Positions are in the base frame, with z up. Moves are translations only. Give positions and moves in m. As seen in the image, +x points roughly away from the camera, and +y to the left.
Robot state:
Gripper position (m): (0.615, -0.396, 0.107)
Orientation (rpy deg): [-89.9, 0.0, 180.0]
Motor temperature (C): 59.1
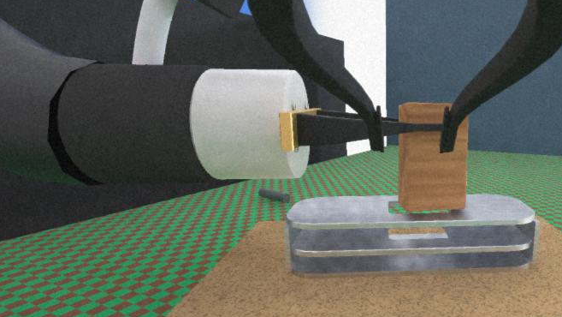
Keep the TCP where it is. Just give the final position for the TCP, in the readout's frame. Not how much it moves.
(0.615, -0.396, 0.107)
